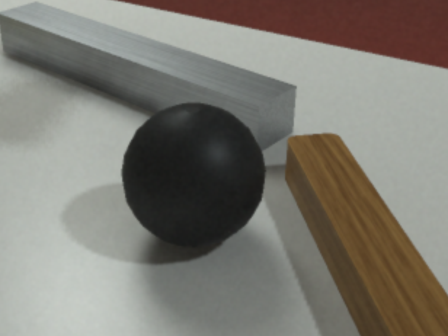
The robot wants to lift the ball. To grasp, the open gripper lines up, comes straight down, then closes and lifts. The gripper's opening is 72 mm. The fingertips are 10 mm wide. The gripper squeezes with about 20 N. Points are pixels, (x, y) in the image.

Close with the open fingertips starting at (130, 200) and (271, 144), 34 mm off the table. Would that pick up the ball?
Yes.
